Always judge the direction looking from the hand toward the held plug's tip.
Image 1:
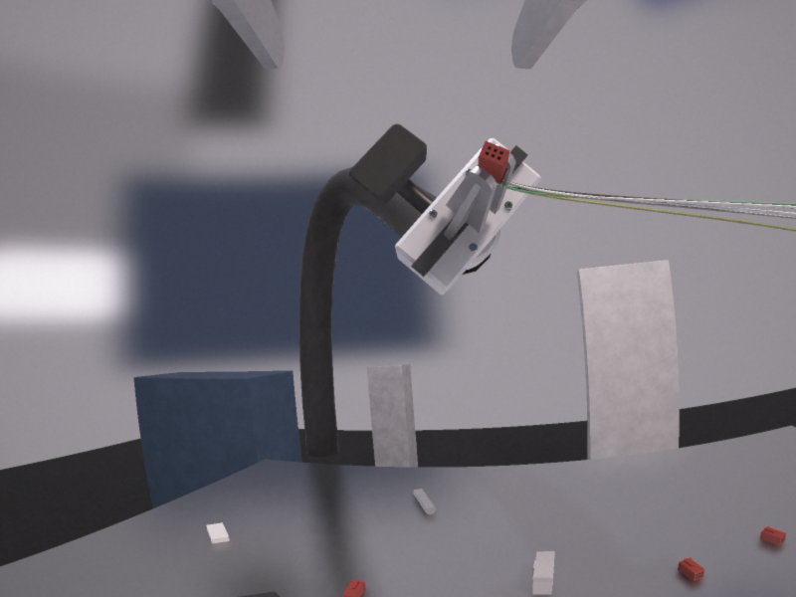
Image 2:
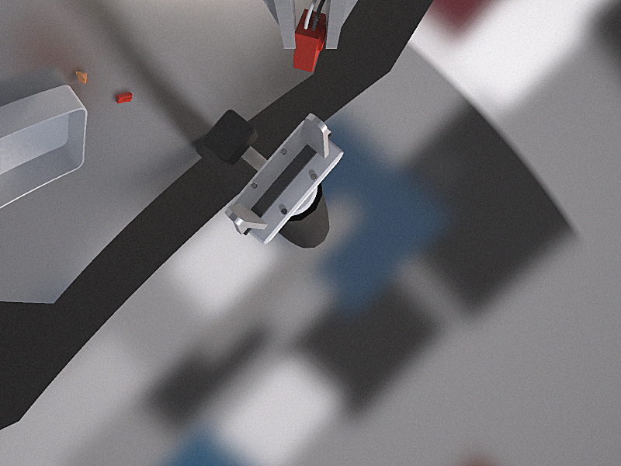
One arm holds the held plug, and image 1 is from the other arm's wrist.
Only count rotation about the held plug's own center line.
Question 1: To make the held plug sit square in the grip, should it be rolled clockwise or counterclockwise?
counterclockwise
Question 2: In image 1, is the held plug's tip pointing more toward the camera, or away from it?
toward
